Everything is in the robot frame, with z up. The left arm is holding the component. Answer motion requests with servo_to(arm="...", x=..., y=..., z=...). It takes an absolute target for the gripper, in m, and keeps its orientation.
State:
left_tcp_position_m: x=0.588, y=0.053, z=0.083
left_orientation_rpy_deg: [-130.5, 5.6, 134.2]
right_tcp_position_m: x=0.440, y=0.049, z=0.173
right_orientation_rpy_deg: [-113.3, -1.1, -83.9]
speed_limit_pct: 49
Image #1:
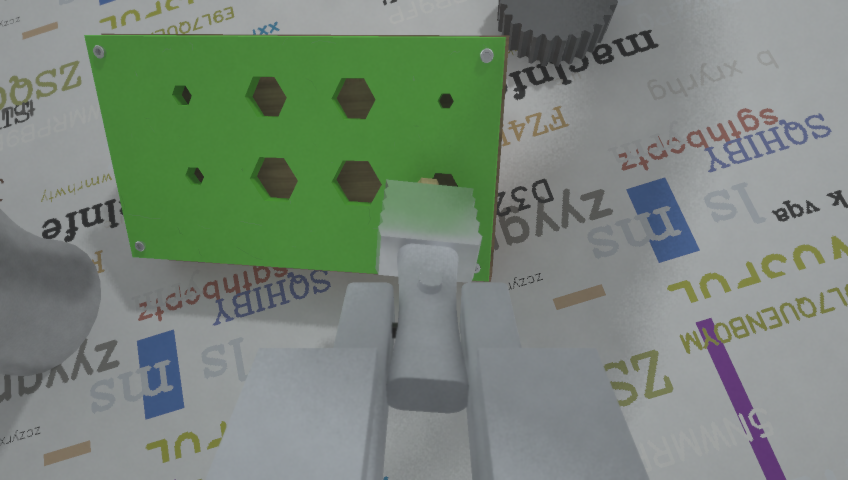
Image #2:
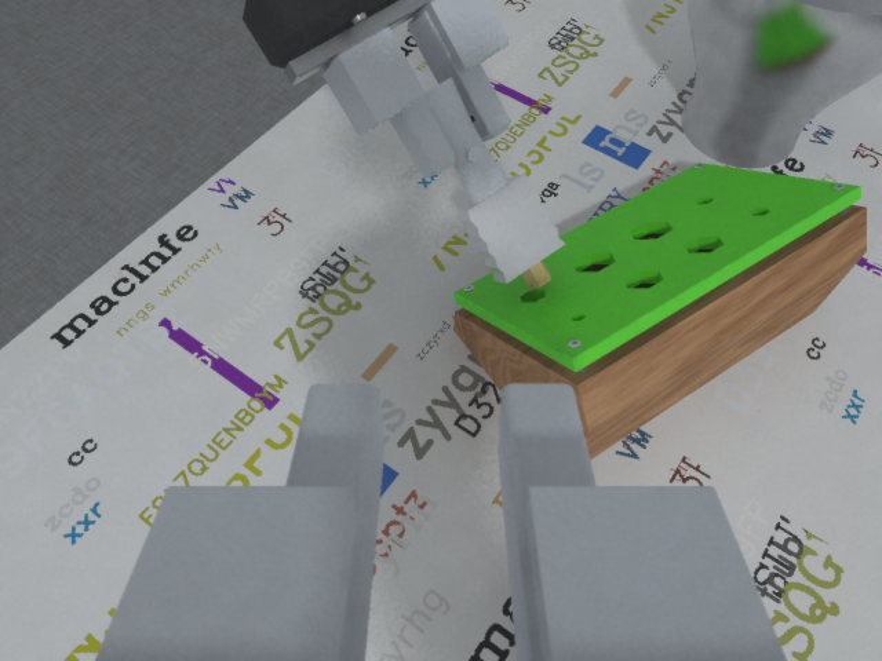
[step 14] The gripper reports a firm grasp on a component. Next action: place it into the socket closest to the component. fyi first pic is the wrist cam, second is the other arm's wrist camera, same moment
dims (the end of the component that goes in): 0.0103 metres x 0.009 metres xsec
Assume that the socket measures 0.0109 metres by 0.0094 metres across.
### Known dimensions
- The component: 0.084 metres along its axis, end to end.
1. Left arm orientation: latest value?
[-130.5, 5.6, 134.2]

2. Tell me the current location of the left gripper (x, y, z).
x=0.588, y=0.053, z=0.083

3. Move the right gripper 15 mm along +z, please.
servo_to(arm="right", x=0.440, y=0.049, z=0.188)
